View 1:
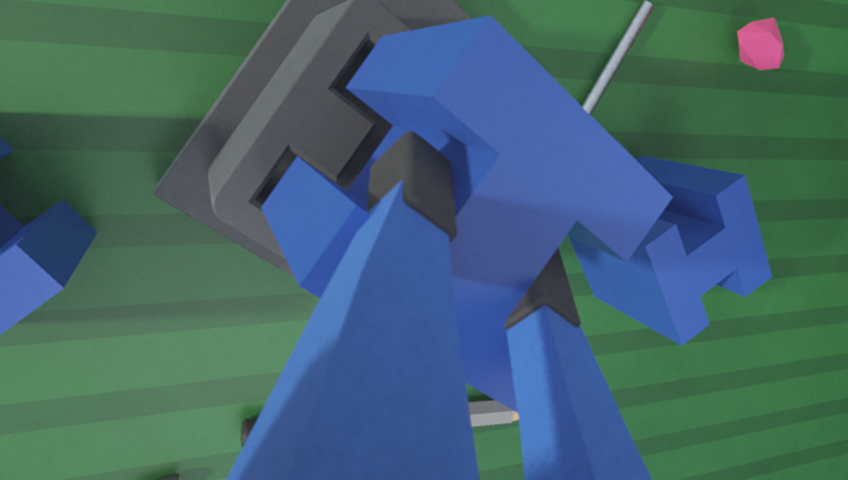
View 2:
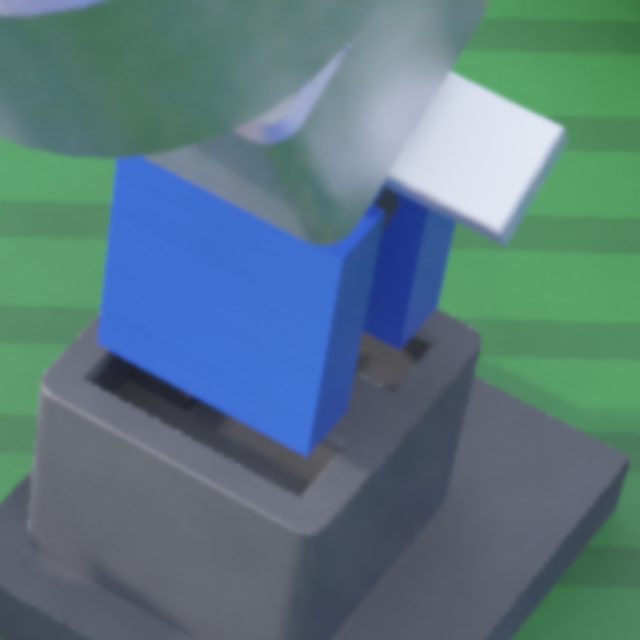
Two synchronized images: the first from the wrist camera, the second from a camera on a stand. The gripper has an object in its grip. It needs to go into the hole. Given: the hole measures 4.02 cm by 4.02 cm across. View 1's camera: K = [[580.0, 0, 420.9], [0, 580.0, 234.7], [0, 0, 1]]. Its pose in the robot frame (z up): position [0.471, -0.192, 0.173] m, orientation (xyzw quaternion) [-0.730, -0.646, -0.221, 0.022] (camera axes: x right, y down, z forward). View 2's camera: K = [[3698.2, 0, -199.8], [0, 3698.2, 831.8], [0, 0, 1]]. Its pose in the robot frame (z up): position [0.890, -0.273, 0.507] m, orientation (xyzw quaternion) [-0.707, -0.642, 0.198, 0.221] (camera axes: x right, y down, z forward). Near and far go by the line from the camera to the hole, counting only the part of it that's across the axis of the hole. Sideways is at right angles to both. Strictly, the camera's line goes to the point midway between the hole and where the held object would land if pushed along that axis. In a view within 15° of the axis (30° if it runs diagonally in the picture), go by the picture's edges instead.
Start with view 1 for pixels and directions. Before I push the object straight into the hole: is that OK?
Yes. It's lined up and straight, so slide it straight in.
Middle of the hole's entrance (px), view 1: [388, 175]
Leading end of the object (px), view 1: [400, 180]
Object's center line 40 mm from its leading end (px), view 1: [490, 228]
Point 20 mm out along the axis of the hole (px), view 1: [420, 192]
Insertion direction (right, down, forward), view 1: [-0.35, -0.25, 0.90]
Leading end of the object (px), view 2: [268, 324]
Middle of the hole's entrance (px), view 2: [262, 359]
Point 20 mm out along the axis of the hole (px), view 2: [275, 274]
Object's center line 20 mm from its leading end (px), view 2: [282, 237]
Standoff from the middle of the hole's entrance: 8.1 mm
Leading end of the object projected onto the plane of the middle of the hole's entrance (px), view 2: [262, 358]
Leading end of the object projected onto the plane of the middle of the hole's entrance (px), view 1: [388, 174]
